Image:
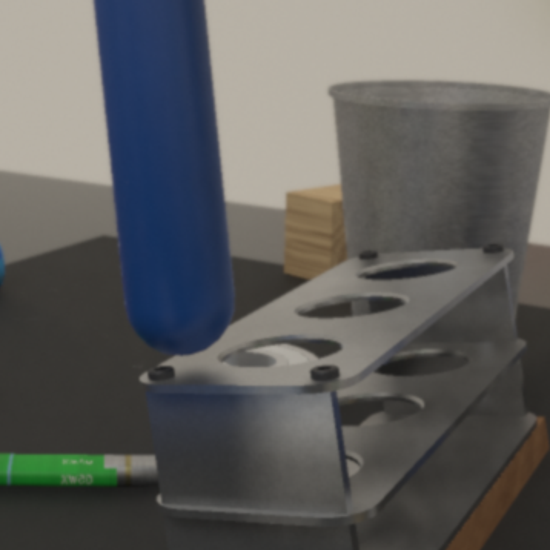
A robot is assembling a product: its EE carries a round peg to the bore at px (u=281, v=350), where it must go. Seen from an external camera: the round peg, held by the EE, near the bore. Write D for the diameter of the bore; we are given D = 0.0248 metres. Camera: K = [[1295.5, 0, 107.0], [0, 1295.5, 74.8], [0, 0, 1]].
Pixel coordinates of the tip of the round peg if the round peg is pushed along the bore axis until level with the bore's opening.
[186, 363]
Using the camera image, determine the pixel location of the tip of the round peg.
[185, 352]
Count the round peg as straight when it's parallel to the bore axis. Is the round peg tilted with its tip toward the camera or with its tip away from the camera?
It's tilted 2.3° with its tip away from the camera.
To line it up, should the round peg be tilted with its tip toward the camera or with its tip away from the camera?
Tilt it 2.3° with its tip toward the camera.
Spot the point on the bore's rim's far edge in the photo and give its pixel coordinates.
[277, 337]
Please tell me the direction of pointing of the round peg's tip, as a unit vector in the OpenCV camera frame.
[0.10, 0.99, 0.05]
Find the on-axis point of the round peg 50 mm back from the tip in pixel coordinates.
[159, 107]
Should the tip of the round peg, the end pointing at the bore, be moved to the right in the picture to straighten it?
Yes
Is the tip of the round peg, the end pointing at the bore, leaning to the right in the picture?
No
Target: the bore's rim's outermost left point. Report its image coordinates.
[220, 357]
